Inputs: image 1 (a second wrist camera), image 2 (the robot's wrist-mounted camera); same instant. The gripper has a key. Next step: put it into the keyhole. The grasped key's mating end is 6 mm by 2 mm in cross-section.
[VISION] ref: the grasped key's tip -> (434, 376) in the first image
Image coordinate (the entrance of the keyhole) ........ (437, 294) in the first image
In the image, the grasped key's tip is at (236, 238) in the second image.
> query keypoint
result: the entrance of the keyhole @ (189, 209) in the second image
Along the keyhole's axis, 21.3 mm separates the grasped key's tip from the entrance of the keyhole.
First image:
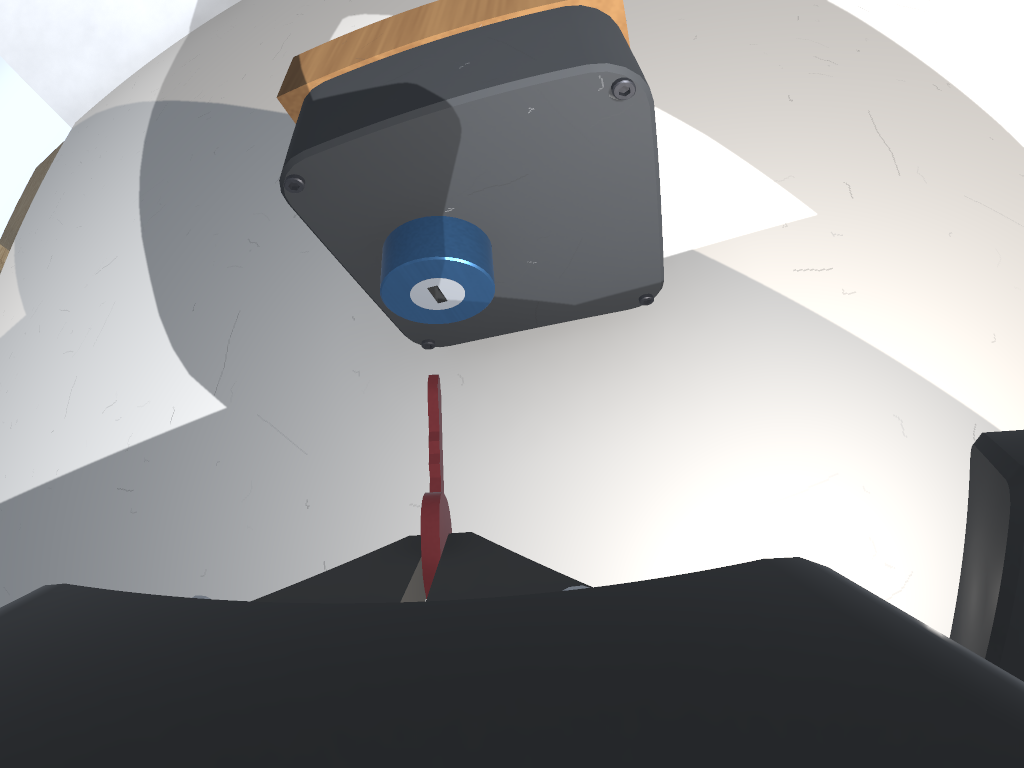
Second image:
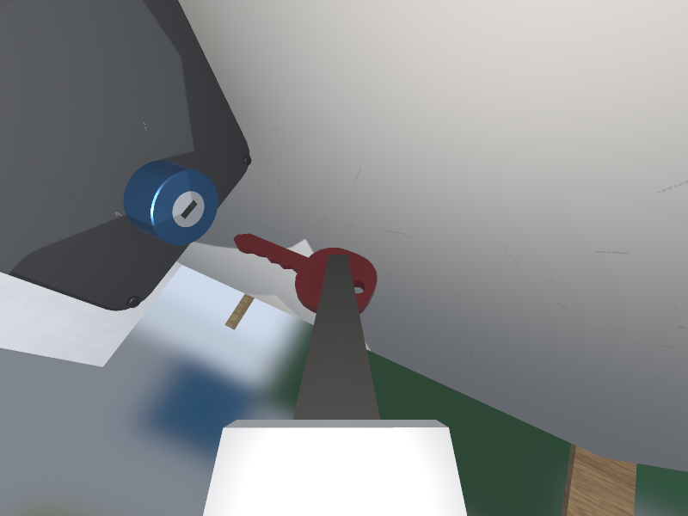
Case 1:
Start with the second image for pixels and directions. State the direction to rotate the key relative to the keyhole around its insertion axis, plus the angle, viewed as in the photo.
counterclockwise, 15°
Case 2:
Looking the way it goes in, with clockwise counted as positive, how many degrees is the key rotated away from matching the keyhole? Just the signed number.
+15
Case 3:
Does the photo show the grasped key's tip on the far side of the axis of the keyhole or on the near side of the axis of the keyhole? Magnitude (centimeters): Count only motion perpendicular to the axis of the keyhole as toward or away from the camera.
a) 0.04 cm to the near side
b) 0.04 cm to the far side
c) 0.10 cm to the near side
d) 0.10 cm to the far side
c
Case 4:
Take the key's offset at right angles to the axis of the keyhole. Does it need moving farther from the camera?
Yes.
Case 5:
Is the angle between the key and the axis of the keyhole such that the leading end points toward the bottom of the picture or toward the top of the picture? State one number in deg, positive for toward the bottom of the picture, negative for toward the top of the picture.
0
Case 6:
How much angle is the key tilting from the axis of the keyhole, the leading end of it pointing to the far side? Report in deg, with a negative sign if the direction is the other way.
-1
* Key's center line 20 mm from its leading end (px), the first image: (436, 477)
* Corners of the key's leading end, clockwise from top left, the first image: (428, 374), (438, 374), (439, 378), (429, 379)
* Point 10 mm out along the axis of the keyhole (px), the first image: (438, 333)
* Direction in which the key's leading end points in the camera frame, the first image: [-0.07, -0.91, 0.42]
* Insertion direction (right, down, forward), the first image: [-0.08, -0.90, 0.42]
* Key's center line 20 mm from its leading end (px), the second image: (293, 262)
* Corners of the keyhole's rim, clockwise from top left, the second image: (193, 199), (197, 204), (184, 219), (180, 215)
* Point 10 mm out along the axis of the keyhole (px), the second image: (213, 219)
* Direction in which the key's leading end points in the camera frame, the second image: [-0.90, -0.36, 0.26]
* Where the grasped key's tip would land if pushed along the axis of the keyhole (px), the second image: (183, 216)
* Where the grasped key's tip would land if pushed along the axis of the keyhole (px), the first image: (433, 287)
